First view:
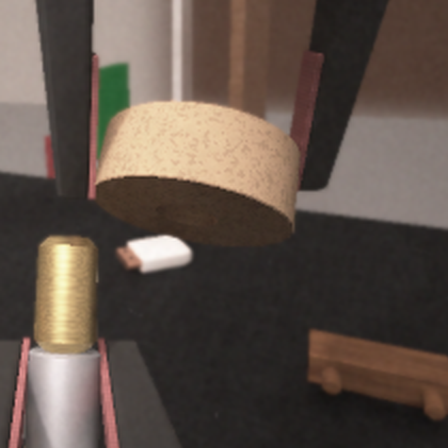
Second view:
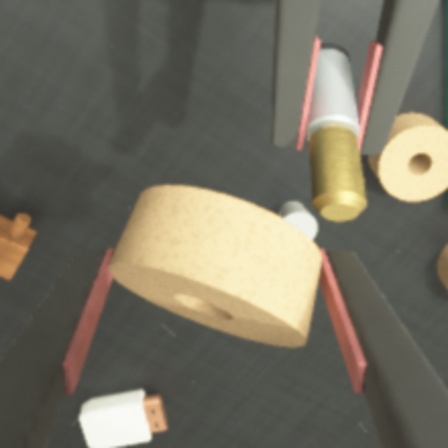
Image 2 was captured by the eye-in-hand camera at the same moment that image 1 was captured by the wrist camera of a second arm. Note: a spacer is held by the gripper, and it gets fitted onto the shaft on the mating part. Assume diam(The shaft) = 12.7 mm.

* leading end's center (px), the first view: (185, 215)
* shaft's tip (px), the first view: (68, 238)
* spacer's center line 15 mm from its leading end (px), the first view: (196, 155)
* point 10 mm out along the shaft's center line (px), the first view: (70, 192)
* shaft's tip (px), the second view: (339, 212)
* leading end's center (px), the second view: (227, 231)
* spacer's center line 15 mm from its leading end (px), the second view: (205, 299)
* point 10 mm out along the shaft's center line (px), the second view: (344, 254)
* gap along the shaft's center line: 0.62 cm
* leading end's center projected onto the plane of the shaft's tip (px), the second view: (229, 206)
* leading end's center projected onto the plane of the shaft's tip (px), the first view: (186, 243)
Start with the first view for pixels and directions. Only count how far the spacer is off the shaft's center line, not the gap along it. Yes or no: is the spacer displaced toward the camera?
No
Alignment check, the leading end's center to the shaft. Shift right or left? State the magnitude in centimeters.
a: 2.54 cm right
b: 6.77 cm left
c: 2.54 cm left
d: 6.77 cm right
c
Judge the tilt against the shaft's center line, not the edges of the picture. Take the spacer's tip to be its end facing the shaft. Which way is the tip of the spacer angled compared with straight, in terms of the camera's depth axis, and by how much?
Toward the camera, 9°
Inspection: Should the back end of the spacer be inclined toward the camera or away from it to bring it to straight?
The back end should be inclined 9° toward the camera.
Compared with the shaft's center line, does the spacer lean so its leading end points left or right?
left
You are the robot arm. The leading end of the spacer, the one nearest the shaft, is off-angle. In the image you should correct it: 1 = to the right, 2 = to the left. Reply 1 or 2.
1
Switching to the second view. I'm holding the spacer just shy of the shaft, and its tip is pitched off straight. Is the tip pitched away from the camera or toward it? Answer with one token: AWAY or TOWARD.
TOWARD
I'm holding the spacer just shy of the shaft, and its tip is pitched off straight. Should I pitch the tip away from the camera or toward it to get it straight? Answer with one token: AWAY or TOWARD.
AWAY
